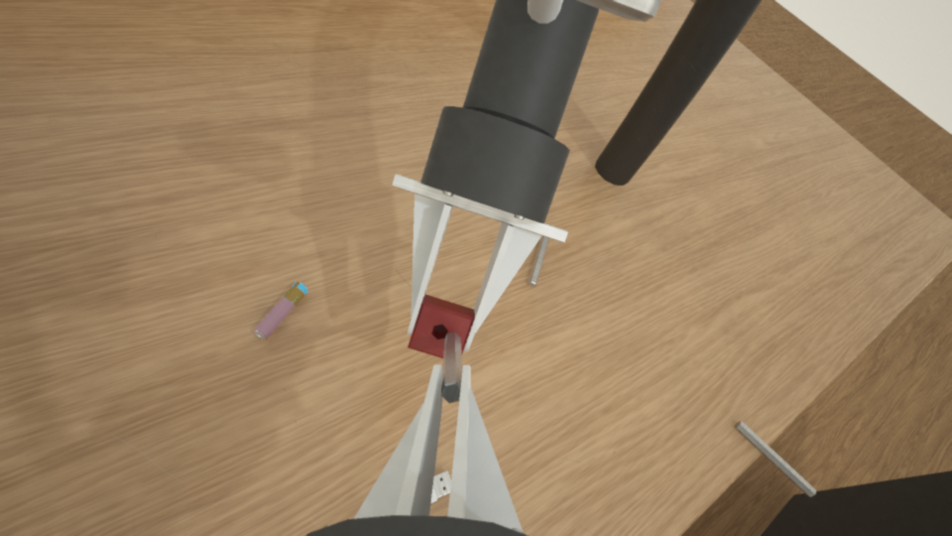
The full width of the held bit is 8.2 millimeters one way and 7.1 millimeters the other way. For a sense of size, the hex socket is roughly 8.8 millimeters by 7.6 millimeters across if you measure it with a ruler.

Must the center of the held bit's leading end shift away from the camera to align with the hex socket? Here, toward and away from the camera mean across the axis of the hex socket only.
no

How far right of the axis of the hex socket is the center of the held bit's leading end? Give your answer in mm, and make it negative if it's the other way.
6.9

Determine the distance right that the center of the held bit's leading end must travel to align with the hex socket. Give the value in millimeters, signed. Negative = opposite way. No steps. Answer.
-6.9

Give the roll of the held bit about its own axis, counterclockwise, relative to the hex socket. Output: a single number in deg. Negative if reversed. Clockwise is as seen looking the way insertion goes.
1

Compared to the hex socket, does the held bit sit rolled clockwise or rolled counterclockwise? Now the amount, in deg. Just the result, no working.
1° counterclockwise

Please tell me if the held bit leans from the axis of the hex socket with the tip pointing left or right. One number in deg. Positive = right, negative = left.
-1

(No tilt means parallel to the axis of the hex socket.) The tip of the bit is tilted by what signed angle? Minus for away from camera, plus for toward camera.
-6°

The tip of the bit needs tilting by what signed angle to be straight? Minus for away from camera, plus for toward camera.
+6°
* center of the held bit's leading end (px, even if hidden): [452, 339]
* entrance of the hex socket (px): [439, 331]
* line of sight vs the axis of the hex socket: 20°
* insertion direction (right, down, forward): [-0.01, -0.19, 0.98]
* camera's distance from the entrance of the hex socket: 22.2 cm
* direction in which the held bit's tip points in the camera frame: [-0.05, -0.10, 0.99]
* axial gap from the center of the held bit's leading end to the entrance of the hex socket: 0.7 mm
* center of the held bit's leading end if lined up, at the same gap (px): [439, 332]
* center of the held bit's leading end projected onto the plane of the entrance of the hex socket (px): [452, 338]
